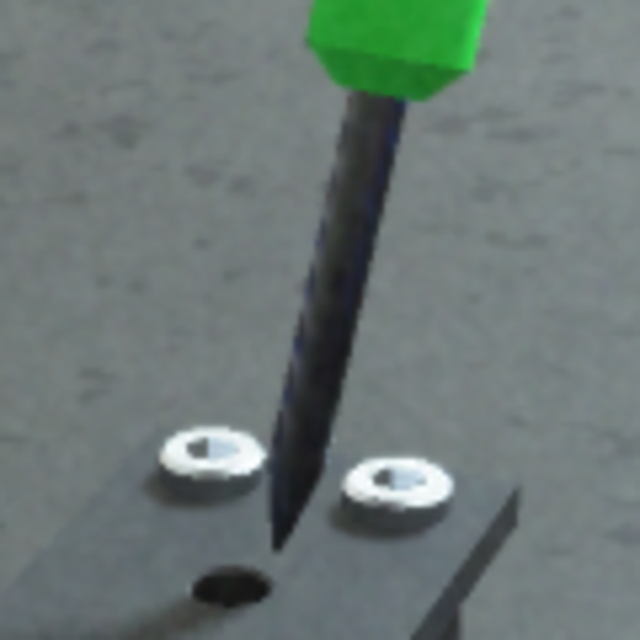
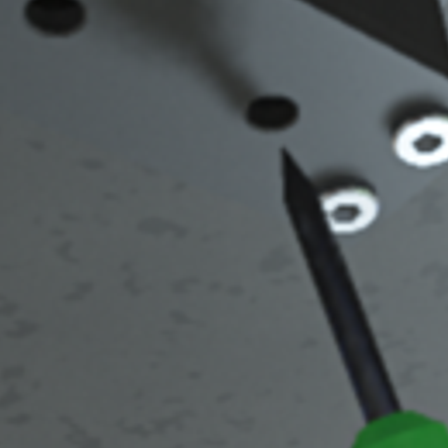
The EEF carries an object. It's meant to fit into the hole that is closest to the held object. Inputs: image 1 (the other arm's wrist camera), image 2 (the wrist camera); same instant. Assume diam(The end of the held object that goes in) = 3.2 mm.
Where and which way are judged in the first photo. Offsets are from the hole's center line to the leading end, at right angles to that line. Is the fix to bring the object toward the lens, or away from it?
Toward the lens, 2 mm.

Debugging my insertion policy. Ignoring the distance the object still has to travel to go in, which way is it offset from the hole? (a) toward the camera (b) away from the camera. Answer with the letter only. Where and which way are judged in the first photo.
b

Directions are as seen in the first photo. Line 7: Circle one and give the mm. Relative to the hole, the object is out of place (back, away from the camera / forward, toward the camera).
Back, away from the camera, 2 mm

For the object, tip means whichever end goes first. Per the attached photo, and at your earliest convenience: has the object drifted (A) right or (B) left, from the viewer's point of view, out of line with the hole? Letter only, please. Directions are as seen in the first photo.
A

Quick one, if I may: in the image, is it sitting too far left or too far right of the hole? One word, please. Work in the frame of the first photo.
right

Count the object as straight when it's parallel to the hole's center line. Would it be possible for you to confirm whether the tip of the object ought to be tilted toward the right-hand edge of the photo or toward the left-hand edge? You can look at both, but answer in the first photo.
It ought to be tilted toward the right-hand edge.

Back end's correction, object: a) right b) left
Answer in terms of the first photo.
b

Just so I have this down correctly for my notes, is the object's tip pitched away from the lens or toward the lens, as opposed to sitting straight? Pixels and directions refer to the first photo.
Toward

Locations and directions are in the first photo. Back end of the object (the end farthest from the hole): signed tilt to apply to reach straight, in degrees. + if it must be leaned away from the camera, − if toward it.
-18°

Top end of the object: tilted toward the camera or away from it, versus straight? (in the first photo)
Away
